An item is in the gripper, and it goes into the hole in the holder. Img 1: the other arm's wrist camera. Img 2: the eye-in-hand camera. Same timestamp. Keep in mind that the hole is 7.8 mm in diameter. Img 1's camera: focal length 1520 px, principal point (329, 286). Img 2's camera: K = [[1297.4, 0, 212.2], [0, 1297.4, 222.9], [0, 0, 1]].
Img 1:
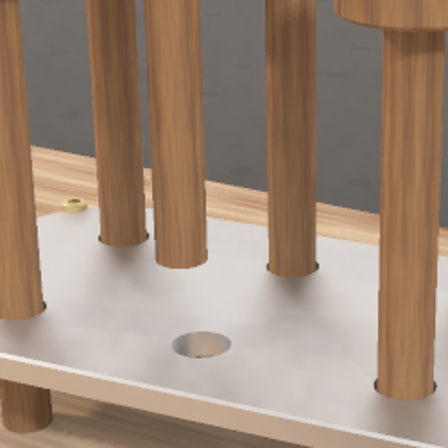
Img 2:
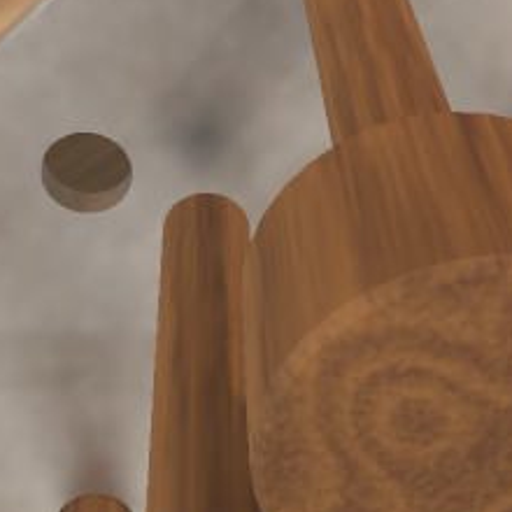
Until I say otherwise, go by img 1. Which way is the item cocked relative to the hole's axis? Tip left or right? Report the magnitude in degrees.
0°
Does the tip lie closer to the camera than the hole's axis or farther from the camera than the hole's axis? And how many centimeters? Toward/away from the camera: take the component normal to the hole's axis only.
Farther, 1.0 cm
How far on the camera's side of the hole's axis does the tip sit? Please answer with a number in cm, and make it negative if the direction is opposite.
-1.0
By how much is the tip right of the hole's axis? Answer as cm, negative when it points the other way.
-0.2
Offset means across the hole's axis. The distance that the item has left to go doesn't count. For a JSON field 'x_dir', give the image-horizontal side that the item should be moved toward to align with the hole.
right
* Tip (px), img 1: (181, 258)
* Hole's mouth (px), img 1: (201, 344)
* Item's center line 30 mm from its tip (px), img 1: (173, 37)
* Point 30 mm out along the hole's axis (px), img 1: (193, 121)
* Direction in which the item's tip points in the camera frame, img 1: [-0.01, 0.91, 0.41]
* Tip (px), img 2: (206, 230)
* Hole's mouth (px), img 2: (86, 173)
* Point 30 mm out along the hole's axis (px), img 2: (52, 398)
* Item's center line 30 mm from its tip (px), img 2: (205, 492)
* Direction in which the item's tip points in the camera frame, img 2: [0.00, -0.51, 0.86]
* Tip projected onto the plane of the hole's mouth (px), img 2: (205, 181)
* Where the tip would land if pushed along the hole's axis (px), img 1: (183, 313)
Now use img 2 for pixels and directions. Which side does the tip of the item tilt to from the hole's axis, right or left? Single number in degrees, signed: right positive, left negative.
1
